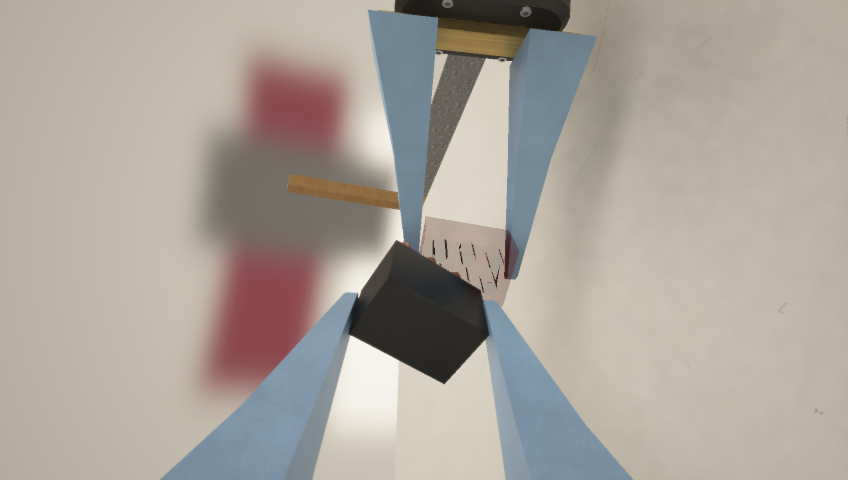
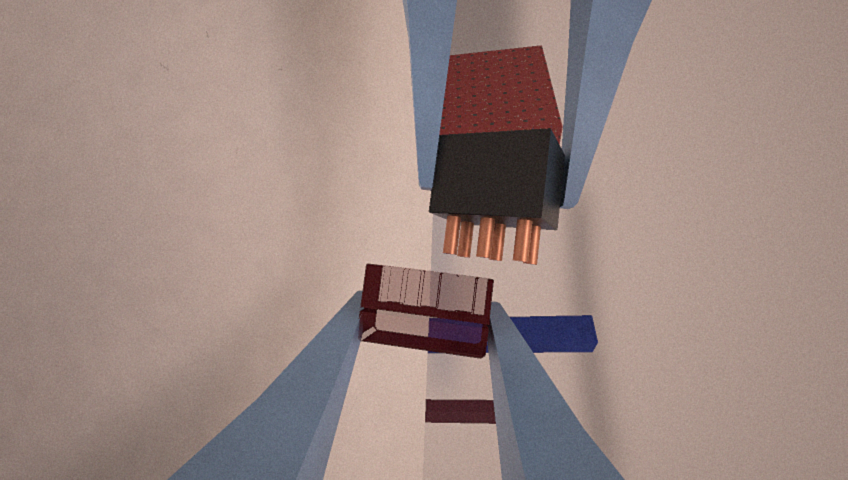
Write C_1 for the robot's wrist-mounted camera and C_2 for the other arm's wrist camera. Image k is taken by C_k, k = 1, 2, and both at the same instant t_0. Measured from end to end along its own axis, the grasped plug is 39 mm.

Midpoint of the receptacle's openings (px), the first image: (465, 273)
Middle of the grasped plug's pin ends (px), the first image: (421, 273)
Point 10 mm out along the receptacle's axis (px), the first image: (467, 285)
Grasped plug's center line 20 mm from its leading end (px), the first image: (420, 300)
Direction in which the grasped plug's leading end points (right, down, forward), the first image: [0.02, -0.41, 0.91]
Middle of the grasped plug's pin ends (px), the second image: (489, 258)
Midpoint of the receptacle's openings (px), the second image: (432, 271)
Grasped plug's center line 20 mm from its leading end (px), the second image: (496, 200)
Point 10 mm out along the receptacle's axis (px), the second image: (435, 241)
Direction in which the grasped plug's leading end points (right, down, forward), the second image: [-0.13, 0.99, -0.07]
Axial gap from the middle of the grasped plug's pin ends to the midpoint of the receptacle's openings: 6.4 mm
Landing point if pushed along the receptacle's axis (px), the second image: (487, 278)
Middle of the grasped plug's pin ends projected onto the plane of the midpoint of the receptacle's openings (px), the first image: (422, 265)

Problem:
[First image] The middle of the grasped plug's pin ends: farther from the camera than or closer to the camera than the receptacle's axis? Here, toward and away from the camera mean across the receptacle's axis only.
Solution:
Closer

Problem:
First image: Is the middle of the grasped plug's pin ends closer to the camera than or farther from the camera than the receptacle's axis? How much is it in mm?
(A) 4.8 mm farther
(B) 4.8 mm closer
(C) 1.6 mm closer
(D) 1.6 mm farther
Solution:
B

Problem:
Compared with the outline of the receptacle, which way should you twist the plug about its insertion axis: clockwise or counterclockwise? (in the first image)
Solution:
Twist it counterclockwise.

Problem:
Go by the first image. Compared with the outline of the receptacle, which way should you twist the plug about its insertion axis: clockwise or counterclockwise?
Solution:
Twist it counterclockwise.

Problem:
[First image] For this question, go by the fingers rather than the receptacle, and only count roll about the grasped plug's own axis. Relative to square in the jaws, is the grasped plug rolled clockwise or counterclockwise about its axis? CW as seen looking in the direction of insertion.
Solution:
Clockwise
